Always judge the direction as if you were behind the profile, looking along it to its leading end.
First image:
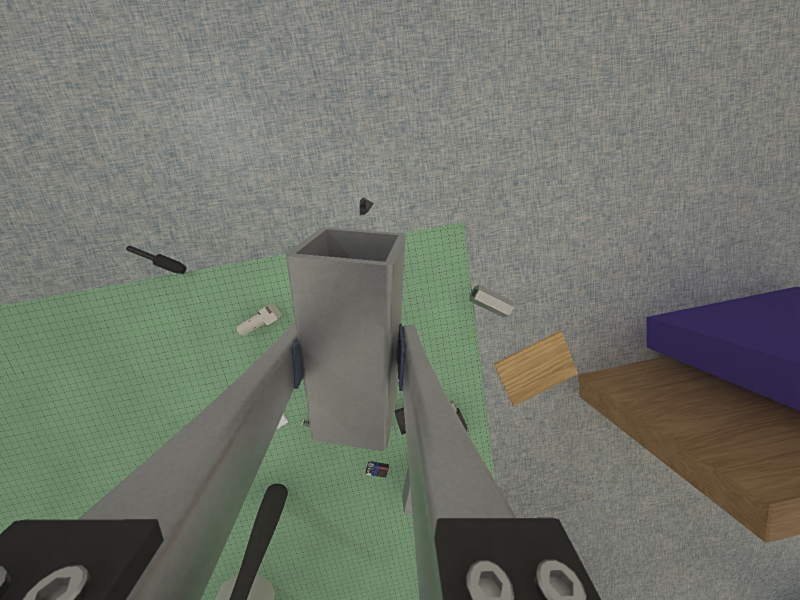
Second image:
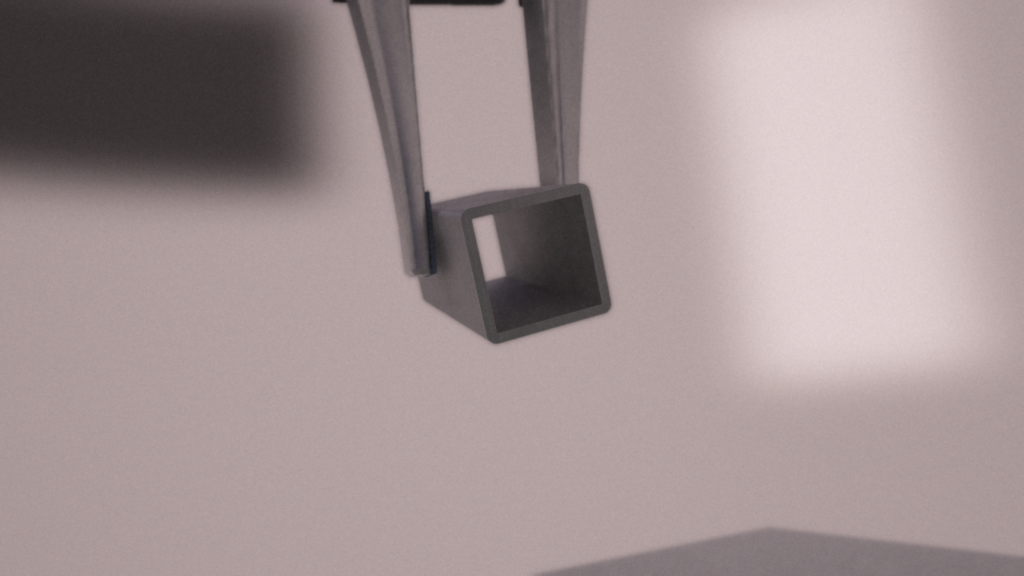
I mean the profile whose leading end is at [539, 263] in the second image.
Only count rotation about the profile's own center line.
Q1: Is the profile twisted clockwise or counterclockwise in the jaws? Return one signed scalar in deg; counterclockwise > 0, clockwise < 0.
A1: -10
